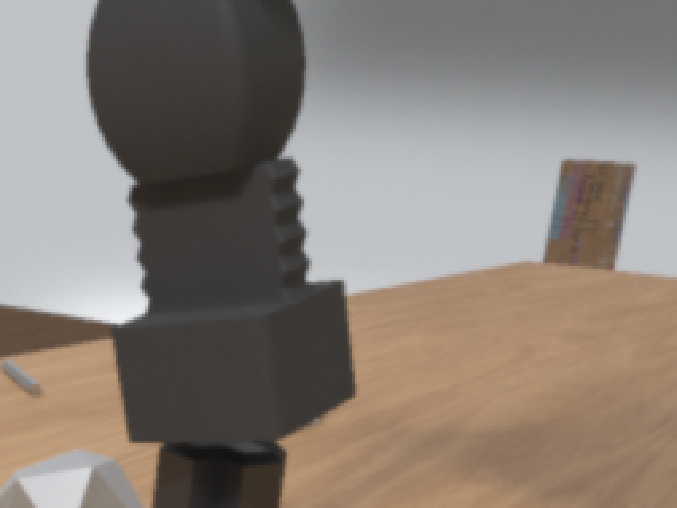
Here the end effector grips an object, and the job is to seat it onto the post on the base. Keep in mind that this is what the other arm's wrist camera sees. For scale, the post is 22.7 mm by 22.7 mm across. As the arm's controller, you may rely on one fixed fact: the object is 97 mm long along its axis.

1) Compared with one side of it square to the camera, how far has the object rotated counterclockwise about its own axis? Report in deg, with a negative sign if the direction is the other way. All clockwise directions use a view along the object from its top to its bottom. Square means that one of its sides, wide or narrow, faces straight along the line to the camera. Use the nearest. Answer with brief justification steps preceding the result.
Across its bottom, its midline runs from (169, 421) to (322, 417)
Square to the camera, that would run from (156, 432) to (331, 405)
So it's rolled about 31° clockwise
Final answer: -31

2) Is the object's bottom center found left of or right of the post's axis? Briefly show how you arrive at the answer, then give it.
Bottom at (242, 419), post at (224, 439)
Gap along the axis ≈ 5.2 mm
Pushed straight on, it lands at (239, 447)
Its miss has a component of 15.4 px right
Scale that way ≈ 5.57 px/mm
Offset = 15.4 / 5.57 = 2.8 mm
Final answer: right

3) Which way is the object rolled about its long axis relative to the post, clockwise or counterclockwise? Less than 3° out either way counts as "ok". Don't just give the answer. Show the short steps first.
Across its bottom, its midline runs from (169, 421) to (322, 417)
Matched to the post, that would run from (187, 413) to (304, 425)
So it's rolled about 19° counterclockwise
Final answer: counterclockwise

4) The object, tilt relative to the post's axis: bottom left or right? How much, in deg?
14° right
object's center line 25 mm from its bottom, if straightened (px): (261, 276)
